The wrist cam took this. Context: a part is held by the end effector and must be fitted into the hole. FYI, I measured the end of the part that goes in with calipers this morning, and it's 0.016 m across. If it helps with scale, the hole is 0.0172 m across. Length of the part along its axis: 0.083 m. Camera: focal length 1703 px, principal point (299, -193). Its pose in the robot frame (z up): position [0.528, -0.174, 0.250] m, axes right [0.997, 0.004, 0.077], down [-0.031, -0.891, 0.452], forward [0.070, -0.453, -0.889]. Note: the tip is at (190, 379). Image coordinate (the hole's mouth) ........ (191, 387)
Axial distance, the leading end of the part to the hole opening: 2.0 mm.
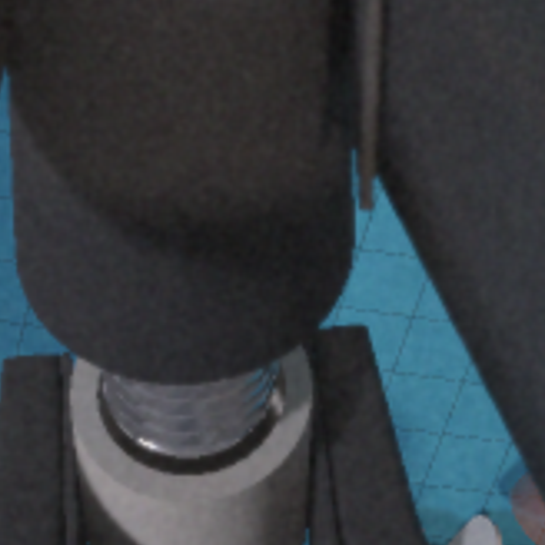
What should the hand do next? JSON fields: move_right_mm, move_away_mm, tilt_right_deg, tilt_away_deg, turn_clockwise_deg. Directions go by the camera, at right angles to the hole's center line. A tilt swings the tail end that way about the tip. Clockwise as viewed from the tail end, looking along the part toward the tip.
{"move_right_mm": 0.1, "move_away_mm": 0.4, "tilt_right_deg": 0, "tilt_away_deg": 0, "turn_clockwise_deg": 0}
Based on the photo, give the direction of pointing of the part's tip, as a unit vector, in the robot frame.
[0.00, -0.97, -0.23]
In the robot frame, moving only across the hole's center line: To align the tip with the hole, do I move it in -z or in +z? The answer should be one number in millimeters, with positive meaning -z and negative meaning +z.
0.4
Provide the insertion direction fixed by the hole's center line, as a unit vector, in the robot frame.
[0.00, -0.97, -0.23]
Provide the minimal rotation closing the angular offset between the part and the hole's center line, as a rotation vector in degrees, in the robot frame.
[0, 0, 0]
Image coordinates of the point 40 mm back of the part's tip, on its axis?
(181, 87)
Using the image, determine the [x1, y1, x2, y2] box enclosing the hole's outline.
[97, 305, 285, 475]
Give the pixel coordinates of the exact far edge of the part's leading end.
(187, 309)
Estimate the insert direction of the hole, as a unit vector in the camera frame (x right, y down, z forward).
[-0.02, 0.76, 0.65]
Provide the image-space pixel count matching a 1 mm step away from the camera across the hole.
9.9
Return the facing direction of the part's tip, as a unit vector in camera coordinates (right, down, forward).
[-0.03, 0.76, 0.65]
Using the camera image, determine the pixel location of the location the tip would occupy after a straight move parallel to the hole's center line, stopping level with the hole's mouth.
(190, 391)
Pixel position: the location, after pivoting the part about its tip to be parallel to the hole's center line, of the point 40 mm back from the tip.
(179, 87)
